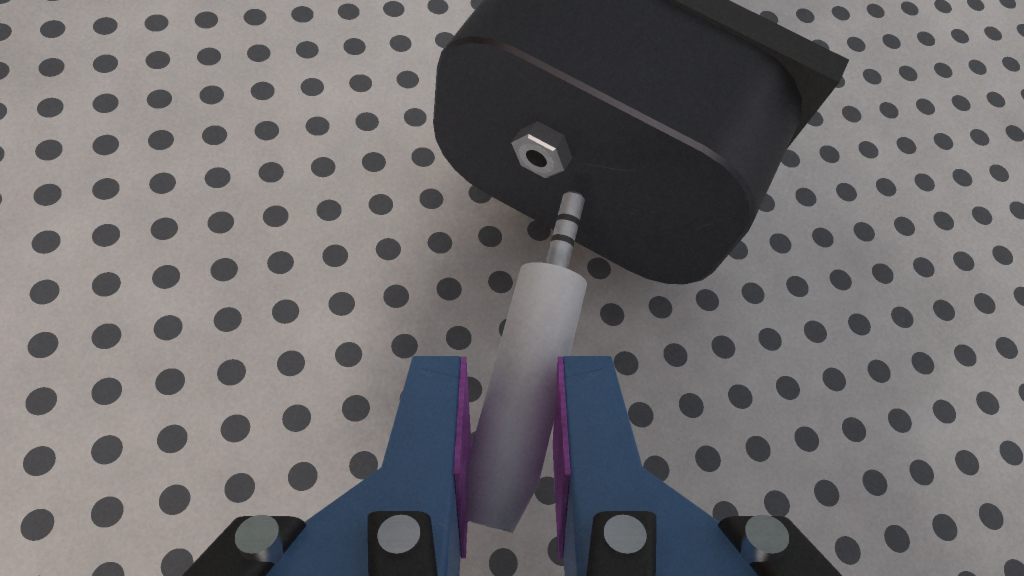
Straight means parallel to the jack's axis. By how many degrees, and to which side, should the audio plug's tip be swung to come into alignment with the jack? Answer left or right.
15 degrees, right
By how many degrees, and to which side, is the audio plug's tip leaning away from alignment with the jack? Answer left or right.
15 degrees, left
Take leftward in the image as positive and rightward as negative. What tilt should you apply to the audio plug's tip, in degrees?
-15°
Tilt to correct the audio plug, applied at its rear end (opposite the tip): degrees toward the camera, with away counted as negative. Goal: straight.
6°
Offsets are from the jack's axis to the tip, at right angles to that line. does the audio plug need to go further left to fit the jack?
yes
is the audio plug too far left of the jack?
no
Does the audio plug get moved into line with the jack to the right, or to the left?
left
